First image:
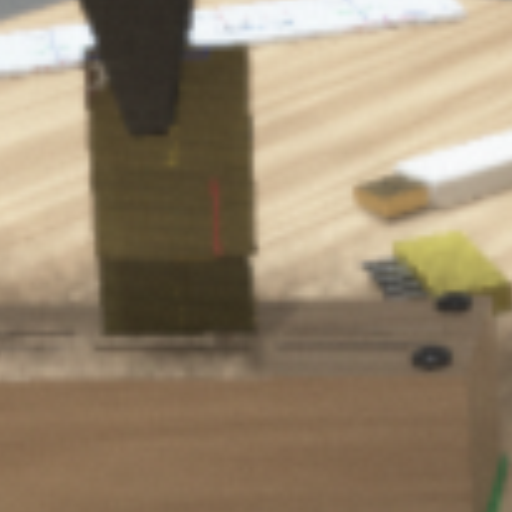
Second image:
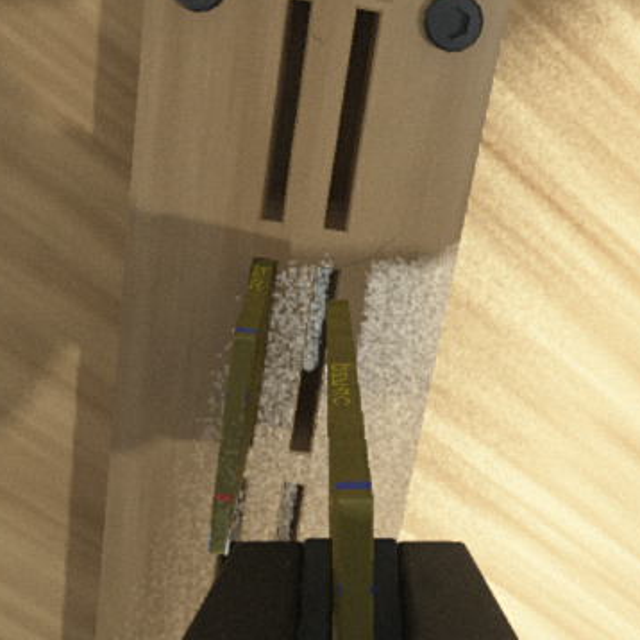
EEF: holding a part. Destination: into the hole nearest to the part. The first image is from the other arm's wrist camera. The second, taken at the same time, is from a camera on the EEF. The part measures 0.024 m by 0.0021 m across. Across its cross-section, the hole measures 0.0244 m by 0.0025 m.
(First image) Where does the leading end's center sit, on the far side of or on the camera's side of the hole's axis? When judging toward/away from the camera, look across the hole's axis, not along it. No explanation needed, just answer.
camera's side
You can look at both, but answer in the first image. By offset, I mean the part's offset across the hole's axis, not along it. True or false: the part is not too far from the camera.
True
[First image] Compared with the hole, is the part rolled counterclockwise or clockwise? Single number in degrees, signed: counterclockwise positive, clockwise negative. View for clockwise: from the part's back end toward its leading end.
+8.8
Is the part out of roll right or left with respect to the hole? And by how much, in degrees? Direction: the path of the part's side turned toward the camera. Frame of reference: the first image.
8.8° right
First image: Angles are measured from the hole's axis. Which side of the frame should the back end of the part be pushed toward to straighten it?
Left
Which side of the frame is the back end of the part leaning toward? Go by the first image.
Right
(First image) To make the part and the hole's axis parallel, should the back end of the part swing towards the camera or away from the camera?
away
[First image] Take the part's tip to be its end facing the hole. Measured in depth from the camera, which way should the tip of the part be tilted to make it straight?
Toward the camera
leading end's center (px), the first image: [176, 256]
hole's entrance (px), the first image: [168, 347]
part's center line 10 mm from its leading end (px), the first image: [173, 191]
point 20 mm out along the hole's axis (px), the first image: [157, 218]
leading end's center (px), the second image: [337, 412]
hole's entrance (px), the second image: [313, 364]
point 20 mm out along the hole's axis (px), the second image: [304, 465]
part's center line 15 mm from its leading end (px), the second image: [344, 503]
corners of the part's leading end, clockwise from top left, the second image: [326, 299], [348, 298], [348, 516], [328, 517]
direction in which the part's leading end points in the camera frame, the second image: [-0.05, -0.25, 0.97]
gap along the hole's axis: 15.0 mm
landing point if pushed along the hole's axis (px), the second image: [339, 344]
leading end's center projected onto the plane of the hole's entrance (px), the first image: [184, 352]
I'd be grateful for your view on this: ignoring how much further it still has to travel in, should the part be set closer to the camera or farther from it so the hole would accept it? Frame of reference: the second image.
farther
